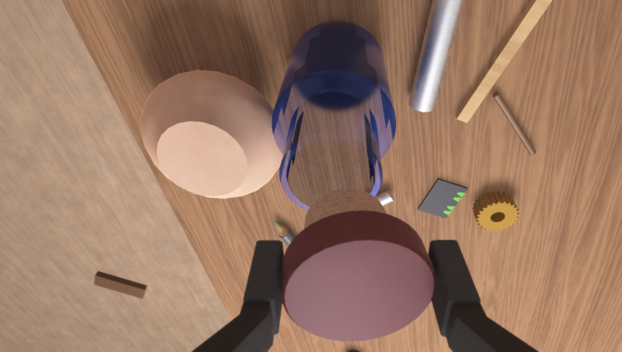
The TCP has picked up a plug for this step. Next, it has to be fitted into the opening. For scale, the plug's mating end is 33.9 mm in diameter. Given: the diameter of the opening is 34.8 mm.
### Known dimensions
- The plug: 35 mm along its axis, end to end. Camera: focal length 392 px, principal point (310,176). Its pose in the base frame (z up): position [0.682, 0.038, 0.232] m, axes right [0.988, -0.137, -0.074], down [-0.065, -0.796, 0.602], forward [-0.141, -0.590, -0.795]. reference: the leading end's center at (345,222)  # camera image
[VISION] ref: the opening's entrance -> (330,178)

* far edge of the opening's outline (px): (329,211)
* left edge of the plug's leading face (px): (304,223)
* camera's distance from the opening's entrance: 15.3 cm
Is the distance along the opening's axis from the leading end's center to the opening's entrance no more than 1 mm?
no
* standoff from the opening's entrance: 13.2 mm
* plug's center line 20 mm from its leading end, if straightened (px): (345,263)
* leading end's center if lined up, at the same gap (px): (329,200)
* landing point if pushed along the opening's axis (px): (345,199)
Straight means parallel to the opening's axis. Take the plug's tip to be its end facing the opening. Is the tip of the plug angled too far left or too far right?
Too far left
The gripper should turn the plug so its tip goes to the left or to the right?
So the tip goes to the right.
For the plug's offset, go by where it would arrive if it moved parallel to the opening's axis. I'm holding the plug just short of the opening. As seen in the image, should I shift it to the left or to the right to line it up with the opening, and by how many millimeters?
To the left, 6.3 mm
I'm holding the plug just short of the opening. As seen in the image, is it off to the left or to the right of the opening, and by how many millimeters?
To the right, 6.3 mm
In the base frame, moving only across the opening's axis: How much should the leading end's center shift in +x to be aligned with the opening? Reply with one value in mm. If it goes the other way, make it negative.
-5.0
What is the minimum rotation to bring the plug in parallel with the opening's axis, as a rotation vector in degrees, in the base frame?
[3, -8, 0]
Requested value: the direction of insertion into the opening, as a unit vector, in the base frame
[0.00, 0.00, -1.00]
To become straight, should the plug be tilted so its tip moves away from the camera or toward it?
It should be tilted so its tip moves toward the camera.
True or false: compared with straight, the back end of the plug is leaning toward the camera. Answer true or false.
true
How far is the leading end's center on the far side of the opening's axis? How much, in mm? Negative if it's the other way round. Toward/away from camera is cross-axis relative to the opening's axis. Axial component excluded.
10.5
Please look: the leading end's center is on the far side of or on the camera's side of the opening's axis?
far side
